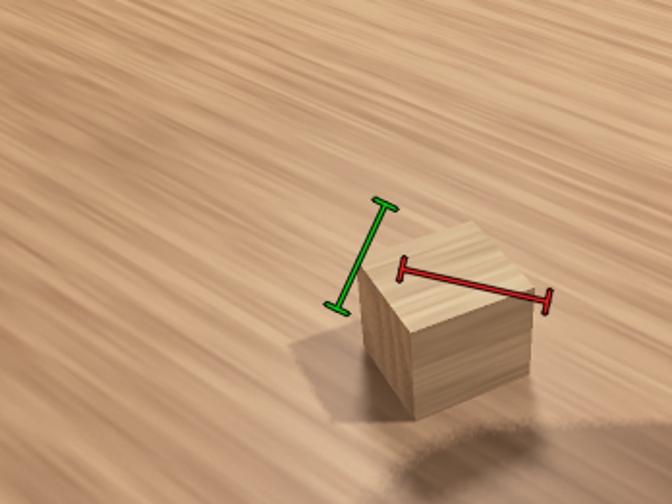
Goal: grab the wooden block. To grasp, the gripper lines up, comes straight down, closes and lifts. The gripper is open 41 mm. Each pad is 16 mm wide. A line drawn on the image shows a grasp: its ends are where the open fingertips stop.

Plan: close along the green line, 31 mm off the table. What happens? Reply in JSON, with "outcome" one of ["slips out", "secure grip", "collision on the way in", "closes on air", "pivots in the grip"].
{"outcome": "closes on air"}
